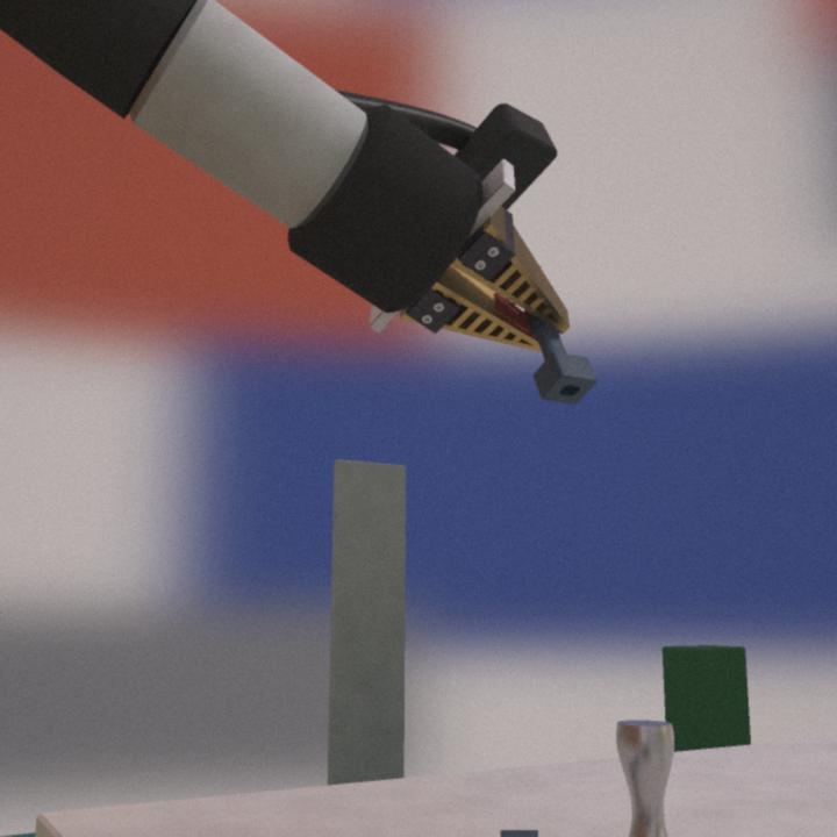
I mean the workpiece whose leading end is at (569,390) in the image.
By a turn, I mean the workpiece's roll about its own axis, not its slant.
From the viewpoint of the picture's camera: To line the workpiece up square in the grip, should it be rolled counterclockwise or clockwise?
Clockwise

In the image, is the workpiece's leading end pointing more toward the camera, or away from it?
Toward

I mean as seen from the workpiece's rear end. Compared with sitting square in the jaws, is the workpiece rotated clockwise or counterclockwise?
Clockwise
